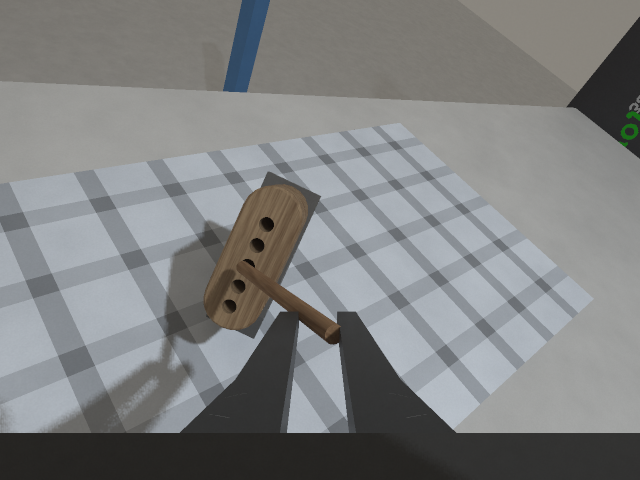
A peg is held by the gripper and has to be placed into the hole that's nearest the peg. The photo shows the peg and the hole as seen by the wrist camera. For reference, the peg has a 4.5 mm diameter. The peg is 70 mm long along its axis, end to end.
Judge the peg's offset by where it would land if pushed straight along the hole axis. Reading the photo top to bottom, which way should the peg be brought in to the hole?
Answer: Toward the bottom

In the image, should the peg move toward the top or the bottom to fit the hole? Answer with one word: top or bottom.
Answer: bottom

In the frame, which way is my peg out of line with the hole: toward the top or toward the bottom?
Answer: top

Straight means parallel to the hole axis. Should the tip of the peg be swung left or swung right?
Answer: It should be swung right.

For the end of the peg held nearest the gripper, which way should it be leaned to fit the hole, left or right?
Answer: left
